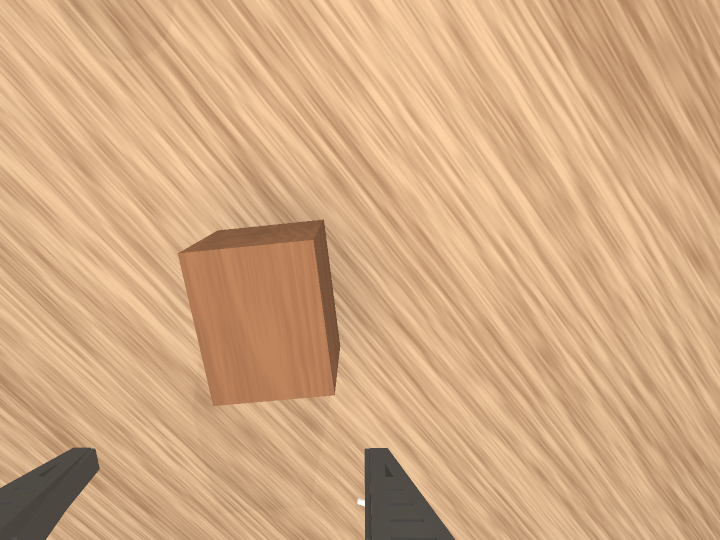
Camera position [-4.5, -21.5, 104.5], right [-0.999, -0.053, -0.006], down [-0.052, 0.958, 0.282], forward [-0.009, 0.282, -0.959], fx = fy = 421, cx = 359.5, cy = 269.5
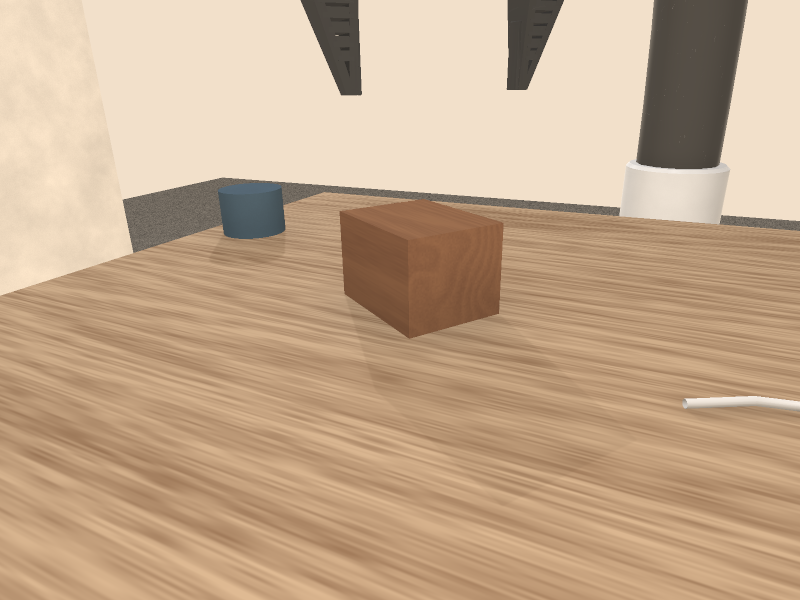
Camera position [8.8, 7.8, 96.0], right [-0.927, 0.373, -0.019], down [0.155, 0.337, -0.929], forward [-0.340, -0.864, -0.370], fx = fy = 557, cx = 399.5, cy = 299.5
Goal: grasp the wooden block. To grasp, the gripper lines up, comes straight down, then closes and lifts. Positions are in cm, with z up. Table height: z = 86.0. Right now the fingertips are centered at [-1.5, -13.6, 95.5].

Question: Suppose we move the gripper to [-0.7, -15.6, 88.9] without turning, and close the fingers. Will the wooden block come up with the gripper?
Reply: Yes.

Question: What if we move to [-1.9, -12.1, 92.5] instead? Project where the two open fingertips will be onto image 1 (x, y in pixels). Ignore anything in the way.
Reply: [170, 432] and [375, 432]

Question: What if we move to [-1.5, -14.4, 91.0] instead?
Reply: [171, 350] and [365, 350]
